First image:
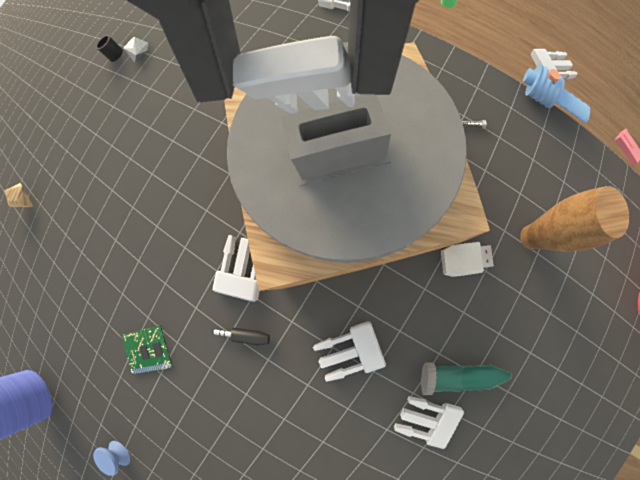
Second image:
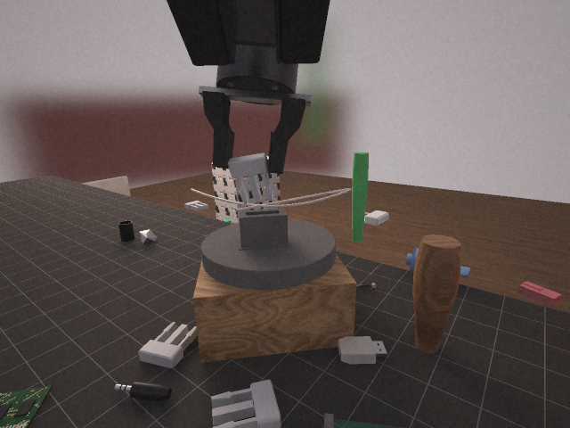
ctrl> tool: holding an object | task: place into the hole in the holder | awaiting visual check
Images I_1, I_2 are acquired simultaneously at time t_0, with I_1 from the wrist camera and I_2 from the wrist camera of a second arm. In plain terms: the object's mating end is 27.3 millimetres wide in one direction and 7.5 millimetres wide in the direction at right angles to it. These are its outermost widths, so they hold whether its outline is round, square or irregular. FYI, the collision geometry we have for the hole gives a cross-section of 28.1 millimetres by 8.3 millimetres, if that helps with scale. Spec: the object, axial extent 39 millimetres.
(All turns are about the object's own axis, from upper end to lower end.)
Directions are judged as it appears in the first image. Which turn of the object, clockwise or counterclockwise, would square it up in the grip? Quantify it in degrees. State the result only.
clockwise, 2°

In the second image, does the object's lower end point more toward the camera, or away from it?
away

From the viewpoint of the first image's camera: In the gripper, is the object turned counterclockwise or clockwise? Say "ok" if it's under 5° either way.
ok

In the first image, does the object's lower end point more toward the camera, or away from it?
away
